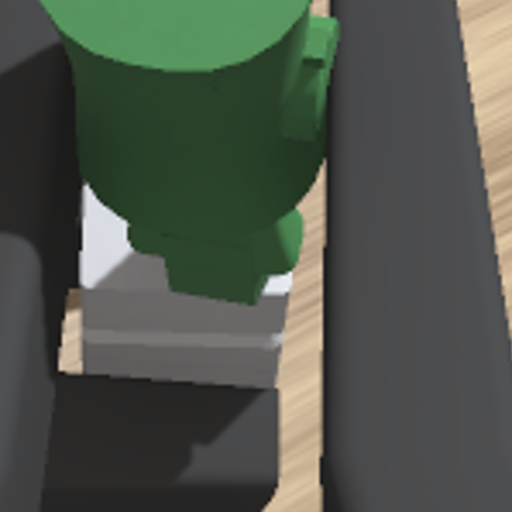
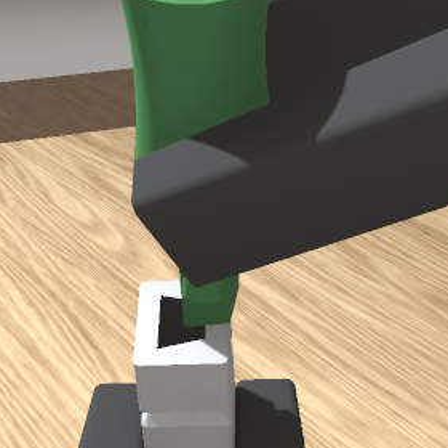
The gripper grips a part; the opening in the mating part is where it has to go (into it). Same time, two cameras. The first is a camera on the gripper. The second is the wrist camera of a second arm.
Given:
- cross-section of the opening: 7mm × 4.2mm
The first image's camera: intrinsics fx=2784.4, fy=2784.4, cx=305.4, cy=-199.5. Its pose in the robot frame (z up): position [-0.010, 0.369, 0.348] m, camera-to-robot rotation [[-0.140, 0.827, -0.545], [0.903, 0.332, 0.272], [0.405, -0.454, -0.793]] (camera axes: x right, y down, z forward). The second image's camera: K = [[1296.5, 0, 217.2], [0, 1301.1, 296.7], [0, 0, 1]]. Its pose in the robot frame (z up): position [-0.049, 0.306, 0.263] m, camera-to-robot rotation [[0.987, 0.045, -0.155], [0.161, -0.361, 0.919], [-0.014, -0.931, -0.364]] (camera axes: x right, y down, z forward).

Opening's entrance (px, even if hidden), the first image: [188, 218]
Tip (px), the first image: [220, 265]
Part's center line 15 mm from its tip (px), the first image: [204, 148]
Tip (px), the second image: [213, 303]
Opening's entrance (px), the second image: [182, 320]
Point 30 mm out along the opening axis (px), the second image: [154, 19]
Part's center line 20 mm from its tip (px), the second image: [203, 128]
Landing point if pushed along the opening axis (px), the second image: [213, 306]
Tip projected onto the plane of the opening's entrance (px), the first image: [220, 268]
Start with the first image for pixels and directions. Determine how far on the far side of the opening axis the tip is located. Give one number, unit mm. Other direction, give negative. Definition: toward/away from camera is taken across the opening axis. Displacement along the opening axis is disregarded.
-3
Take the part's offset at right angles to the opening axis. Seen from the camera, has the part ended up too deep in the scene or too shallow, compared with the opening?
Too shallow
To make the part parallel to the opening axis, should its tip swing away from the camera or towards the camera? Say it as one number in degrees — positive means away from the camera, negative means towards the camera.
-1.2
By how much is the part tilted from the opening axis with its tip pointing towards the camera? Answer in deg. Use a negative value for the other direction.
-1.2
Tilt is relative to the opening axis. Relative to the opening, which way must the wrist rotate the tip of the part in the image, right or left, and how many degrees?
Left, 4.9 degrees
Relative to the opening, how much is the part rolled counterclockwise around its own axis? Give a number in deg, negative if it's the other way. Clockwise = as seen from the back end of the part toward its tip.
-10.3
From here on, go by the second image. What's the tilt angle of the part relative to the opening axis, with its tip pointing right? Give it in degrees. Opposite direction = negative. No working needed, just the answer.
-0.6
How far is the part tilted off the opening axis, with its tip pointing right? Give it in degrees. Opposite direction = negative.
-0.6
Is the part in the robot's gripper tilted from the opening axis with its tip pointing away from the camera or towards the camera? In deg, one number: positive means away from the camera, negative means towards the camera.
5.0
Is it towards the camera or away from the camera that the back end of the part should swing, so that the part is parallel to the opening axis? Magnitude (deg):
Away, 5.0°
